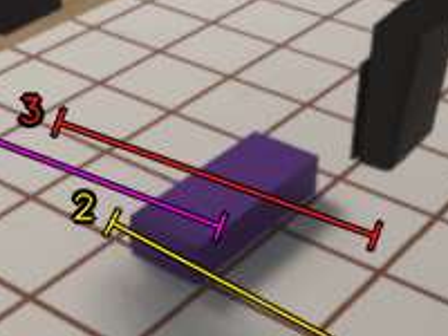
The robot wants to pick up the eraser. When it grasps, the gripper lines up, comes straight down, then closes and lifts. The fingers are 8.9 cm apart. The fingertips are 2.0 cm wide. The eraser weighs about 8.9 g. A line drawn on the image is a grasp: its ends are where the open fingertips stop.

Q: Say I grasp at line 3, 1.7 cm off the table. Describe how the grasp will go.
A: The fingers miss it, and close on air.
